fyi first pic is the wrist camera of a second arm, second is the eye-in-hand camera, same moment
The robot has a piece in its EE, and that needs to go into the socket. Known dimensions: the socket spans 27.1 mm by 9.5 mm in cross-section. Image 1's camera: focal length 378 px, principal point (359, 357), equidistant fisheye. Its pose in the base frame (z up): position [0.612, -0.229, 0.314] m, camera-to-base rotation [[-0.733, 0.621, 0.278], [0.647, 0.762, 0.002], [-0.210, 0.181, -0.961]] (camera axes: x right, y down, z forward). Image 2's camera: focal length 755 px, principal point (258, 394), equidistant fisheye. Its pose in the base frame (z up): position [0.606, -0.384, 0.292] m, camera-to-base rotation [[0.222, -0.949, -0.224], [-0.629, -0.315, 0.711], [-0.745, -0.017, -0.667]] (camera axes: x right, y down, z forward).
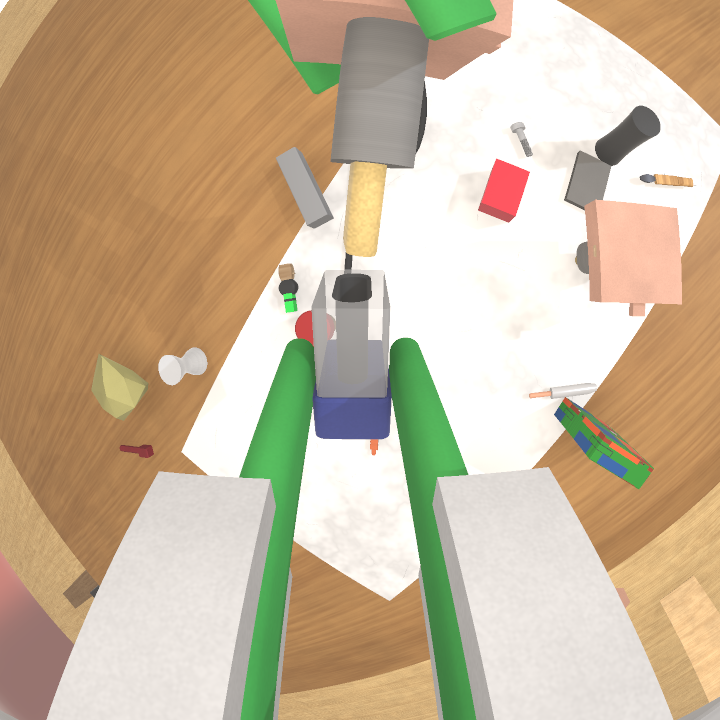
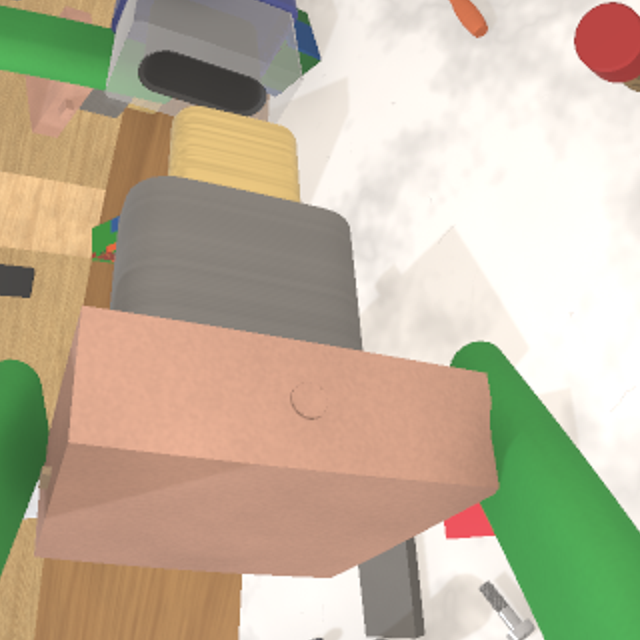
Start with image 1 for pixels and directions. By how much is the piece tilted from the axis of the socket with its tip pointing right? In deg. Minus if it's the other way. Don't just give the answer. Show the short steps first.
Tip at (358, 247)
50 mm back along its center line: (375, 93)
If it were straight, that would be at (358, 91)
The difference has a component of 17.4 px right
At about 3.36 px/mm, that's 17.4 / 3.36 = 5.2 mm
Its rear end leans asin(5.2 / 50) = 6° that way, so its tip points left
=> -6

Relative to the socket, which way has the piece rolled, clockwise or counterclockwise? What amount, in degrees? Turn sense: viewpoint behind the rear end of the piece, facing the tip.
6° counterclockwise

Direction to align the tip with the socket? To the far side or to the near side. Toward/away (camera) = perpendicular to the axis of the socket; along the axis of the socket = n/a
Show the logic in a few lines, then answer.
Image 1: tip at (358, 247), socket at (352, 286)
Image 2: tip at (234, 130), socket at (203, 84)
Let g be the gap along the axis, d the offset away from image 1's camera, and s the offset to the right in image 1
s ≈ 1.9 mm
In image 1 it looks 12.3 mm out along the axis: 0.95 g + 0.31 d = 12.3
In image 2 it looks 6.7 mm across the axis (right is positive): 0.94 d - 0.35 s = 6.7
Solving: g = 10.4 mm, d = 7.8 mm
=> near side

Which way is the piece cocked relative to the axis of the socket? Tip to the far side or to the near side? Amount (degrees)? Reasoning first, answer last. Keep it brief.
Tip at (358, 247)
50 mm back along its center line: (375, 93)
If it were straight, that would be at (358, 91)
The difference has a component of 0.5 px to the far side
At about 0.63 px/mm, that's 0.5 / 0.63 = 0.8 mm
Its rear end leans asin(0.8 / 50) = 1° that way, so its tip points to the near side
=> 1° to the near side

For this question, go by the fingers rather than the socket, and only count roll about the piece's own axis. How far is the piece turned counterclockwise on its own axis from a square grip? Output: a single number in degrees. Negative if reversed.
-20
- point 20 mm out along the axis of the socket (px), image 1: (352, 221)
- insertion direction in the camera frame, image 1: [0.00, 0.88, 0.48]
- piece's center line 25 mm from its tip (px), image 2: (235, 221)
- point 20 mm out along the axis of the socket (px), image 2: (202, 141)
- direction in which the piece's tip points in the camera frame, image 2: [-0.02, -0.90, 0.44]
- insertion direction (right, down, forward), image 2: [-0.05, -0.85, 0.53]
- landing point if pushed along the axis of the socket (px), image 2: (233, 101)
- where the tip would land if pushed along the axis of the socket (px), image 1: (358, 278)

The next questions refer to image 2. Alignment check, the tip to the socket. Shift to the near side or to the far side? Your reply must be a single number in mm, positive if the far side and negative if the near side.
-4.7

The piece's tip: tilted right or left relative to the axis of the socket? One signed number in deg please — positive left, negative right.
-1
